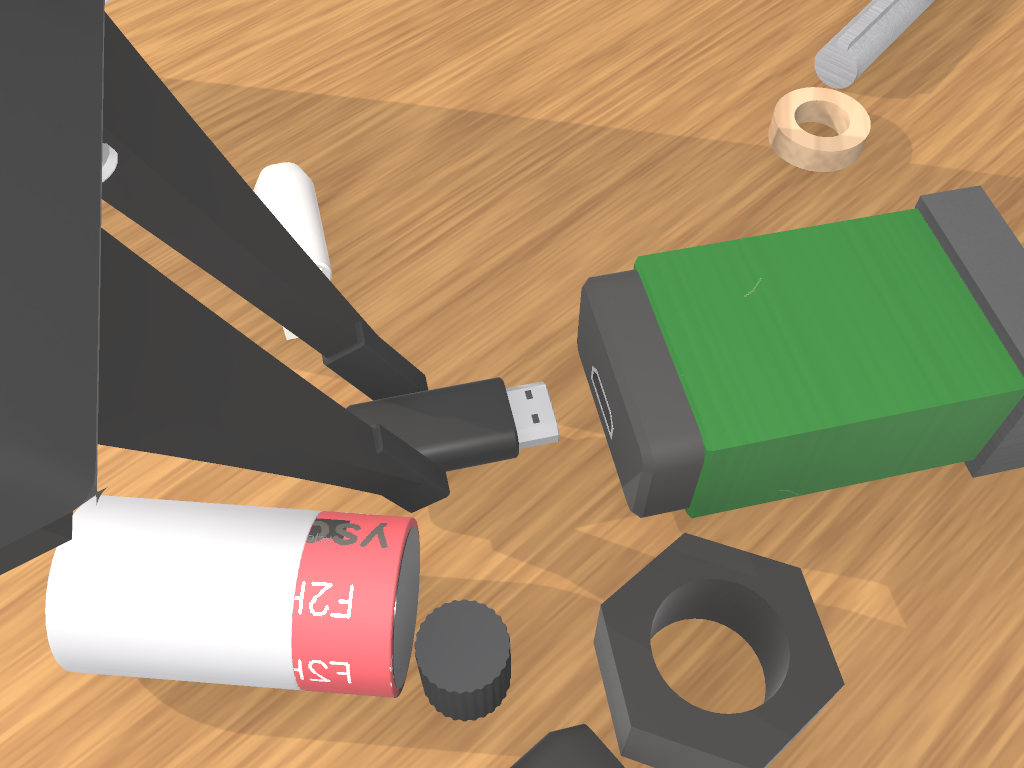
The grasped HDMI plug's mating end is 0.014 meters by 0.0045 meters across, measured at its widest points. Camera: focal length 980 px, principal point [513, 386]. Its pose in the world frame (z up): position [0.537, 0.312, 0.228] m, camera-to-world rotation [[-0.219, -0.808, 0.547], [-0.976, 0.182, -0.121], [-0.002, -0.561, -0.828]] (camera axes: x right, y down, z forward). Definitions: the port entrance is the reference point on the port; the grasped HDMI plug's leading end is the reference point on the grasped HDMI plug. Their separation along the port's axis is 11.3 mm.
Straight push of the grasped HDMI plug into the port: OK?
Yes. It's lined up and straight, so slide it straight in.
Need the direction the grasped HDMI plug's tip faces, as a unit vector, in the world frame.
[0.00, -1.00, 0.01]
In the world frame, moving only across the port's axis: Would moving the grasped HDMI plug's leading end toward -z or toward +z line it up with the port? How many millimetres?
0.2 mm -z
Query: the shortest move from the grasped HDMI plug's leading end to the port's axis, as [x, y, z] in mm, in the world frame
[0.0, 0.0, -0.2]
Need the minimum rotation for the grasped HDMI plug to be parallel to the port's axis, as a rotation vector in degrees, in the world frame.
[0, 0, 0]
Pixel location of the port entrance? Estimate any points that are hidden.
[602, 399]
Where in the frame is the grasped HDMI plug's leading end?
[551, 408]
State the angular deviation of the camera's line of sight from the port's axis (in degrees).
78
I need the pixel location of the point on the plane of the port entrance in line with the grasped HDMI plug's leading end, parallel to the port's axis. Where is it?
[602, 398]
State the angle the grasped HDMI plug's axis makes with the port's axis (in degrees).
0
